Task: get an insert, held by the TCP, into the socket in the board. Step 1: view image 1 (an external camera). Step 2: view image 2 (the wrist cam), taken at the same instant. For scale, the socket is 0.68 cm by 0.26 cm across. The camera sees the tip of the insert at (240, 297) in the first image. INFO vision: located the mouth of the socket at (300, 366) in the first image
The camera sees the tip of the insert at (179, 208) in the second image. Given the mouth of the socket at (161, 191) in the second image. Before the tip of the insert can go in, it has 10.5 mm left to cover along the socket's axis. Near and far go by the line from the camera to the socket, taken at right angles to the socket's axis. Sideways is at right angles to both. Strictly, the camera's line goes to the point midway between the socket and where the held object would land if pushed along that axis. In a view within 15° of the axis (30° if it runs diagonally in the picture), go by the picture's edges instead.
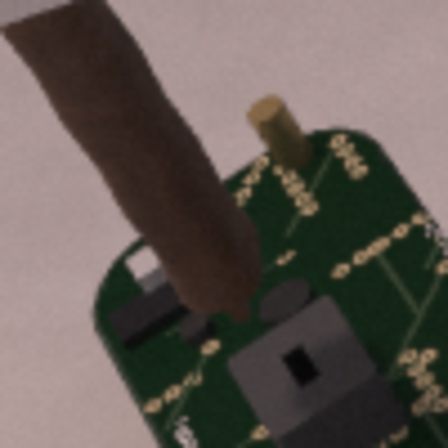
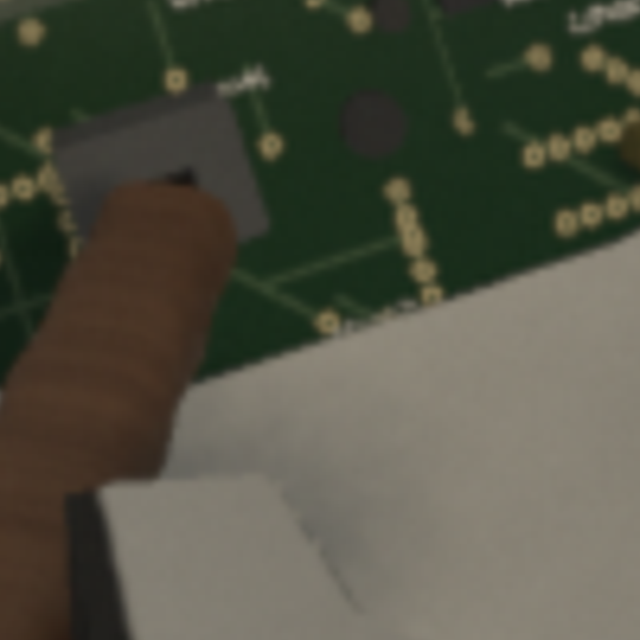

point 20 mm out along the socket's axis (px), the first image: (207, 228)
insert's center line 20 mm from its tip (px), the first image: (170, 190)
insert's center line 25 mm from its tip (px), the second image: (124, 333)
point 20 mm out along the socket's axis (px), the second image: (191, 255)
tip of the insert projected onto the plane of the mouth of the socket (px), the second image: (164, 177)
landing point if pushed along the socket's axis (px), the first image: (289, 369)
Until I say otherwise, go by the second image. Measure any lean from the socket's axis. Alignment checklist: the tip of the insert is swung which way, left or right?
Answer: right
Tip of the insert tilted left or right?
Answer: Right
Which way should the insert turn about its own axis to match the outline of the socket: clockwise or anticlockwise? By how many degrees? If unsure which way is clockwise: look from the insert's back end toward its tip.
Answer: 20° anticlockwise
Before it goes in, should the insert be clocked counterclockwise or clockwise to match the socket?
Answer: counterclockwise
